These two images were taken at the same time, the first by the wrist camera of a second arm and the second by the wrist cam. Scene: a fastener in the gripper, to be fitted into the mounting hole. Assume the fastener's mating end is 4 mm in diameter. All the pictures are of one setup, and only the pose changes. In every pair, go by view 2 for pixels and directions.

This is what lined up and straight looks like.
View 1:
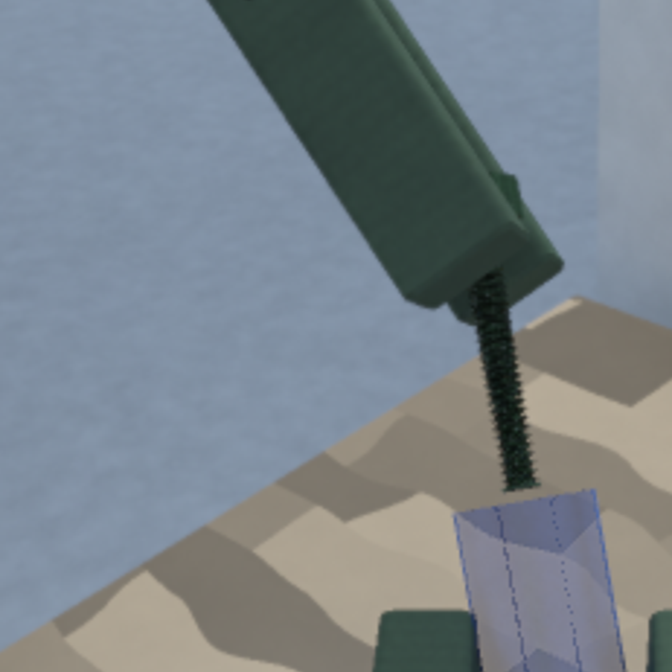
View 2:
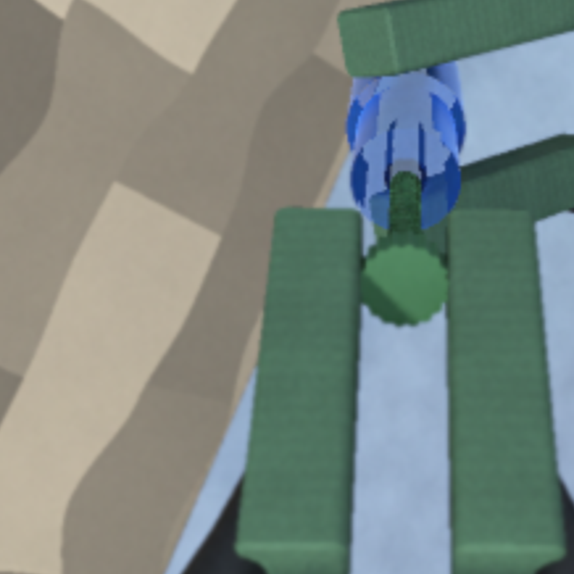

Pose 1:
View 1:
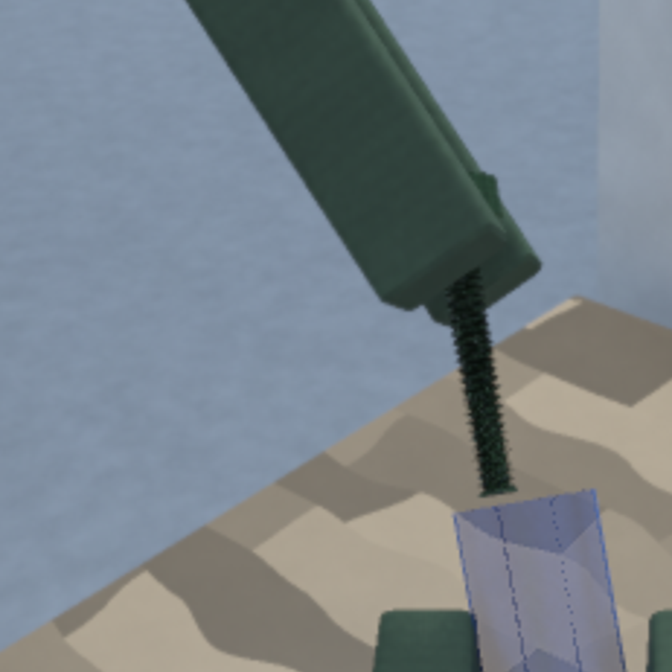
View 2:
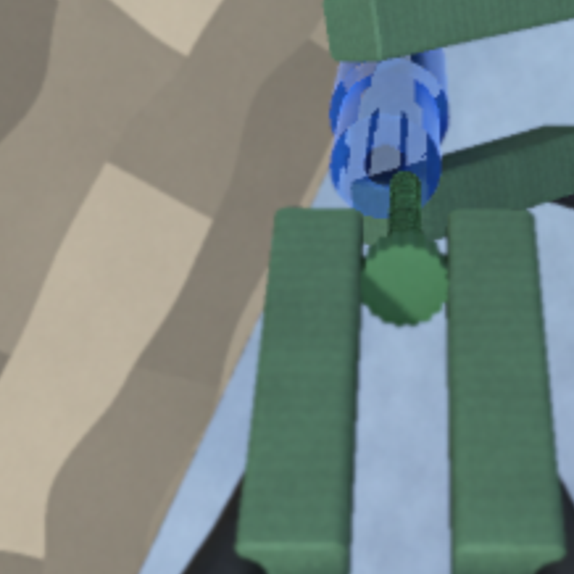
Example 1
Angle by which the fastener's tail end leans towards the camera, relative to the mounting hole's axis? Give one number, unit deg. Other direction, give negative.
1

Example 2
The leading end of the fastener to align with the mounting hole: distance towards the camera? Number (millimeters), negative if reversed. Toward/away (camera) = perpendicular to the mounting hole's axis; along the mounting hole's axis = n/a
1.7
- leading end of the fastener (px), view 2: (405, 184)

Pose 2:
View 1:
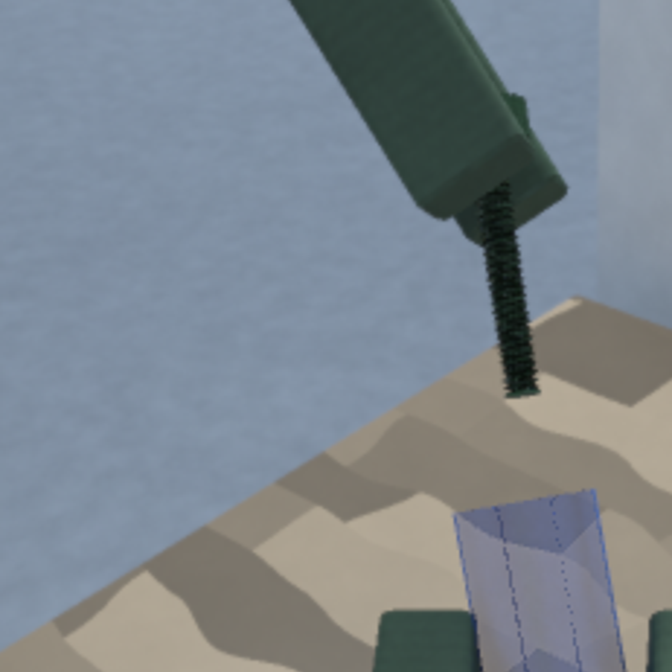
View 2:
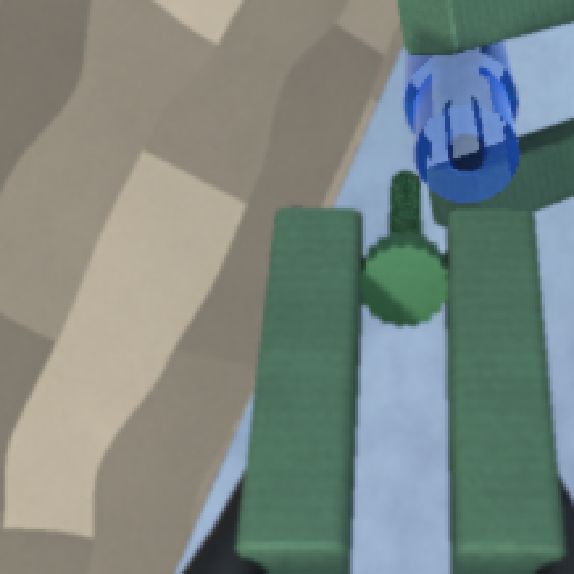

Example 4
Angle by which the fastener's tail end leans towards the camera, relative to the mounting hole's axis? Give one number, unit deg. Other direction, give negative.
1

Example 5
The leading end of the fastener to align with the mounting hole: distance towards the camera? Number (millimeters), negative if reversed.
-0.7
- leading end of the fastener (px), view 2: (405, 183)

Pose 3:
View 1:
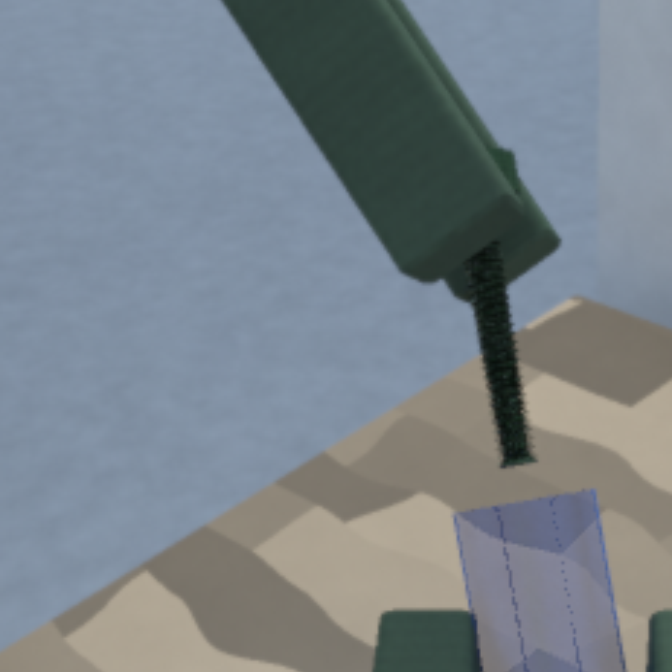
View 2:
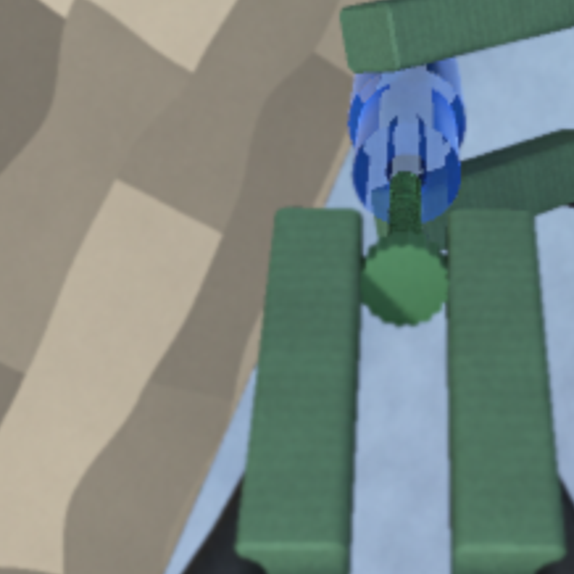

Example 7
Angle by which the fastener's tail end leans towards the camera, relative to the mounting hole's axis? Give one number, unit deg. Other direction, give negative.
0

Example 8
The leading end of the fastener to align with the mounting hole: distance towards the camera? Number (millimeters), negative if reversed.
-0.1
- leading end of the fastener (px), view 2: (405, 184)
